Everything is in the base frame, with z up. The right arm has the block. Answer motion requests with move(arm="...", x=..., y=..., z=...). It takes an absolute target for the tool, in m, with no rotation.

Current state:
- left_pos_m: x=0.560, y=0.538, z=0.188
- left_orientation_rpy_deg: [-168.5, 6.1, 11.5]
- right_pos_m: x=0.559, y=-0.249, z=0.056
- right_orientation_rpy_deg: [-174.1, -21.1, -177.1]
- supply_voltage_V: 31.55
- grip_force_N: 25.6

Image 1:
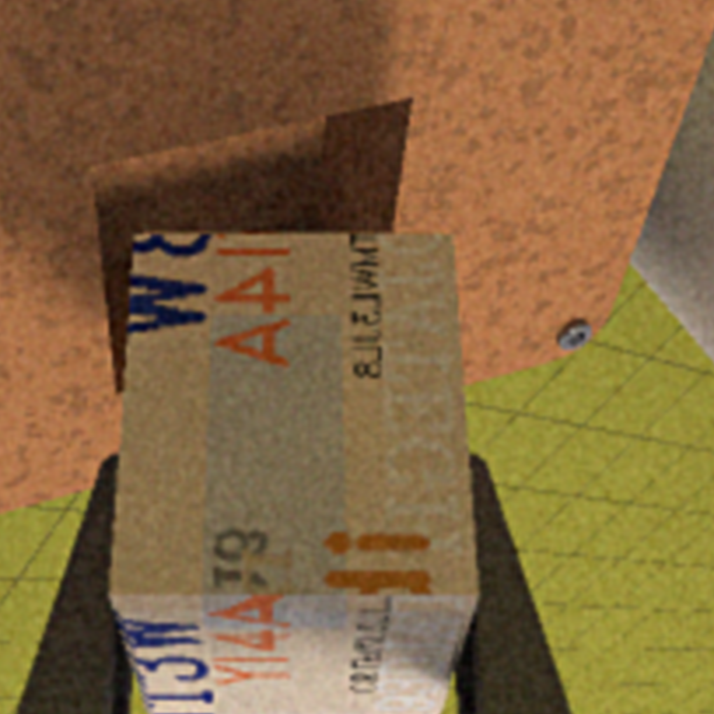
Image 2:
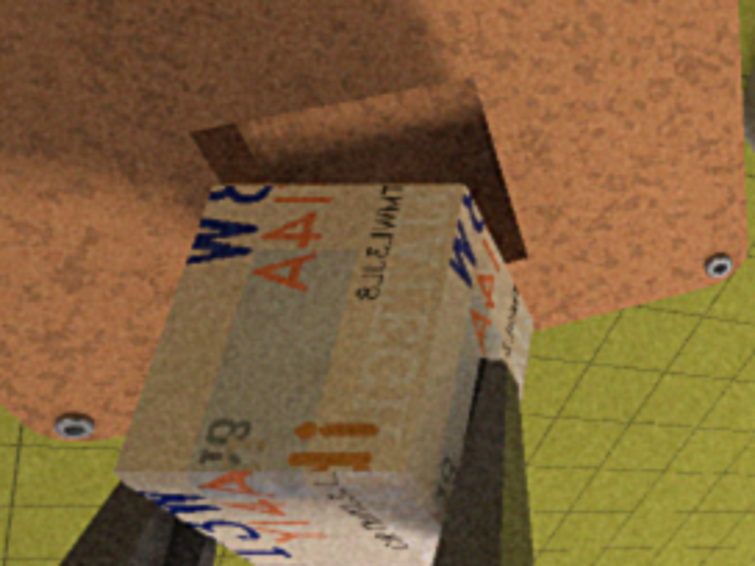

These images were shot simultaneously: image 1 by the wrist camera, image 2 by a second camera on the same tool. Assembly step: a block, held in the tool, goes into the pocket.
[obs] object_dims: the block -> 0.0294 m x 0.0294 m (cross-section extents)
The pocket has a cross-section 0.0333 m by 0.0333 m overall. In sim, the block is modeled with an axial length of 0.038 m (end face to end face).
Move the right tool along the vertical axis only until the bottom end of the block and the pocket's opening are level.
move(arm="right", x=0.559, y=-0.249, z=0.045)
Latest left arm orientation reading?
[-168.5, 6.1, 11.5]
